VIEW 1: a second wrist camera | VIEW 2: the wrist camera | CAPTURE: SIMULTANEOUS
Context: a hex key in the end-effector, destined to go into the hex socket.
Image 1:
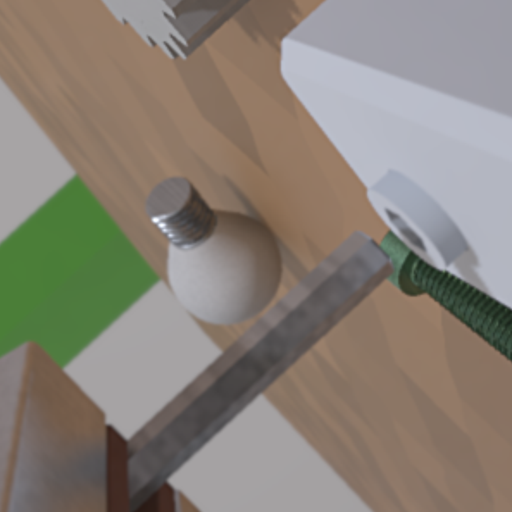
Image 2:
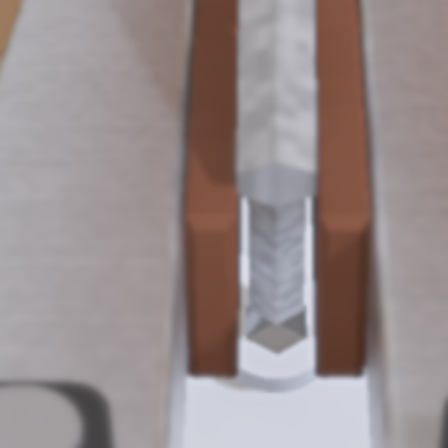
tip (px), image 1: [377, 248]
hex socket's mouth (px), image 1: [405, 229]
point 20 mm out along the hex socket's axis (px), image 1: [193, 425]
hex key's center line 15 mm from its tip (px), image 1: [218, 394]
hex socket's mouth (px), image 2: [276, 322]
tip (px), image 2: [276, 297]
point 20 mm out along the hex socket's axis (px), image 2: [276, 162]
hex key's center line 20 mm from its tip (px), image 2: [276, 131]
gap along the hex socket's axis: 2.3 mm
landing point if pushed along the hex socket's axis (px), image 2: [276, 313]
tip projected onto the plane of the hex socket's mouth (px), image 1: [401, 227]
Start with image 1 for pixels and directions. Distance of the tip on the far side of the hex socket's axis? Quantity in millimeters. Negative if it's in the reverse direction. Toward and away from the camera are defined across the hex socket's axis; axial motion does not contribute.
0.5
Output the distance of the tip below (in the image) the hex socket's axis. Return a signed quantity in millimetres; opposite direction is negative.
-0.4
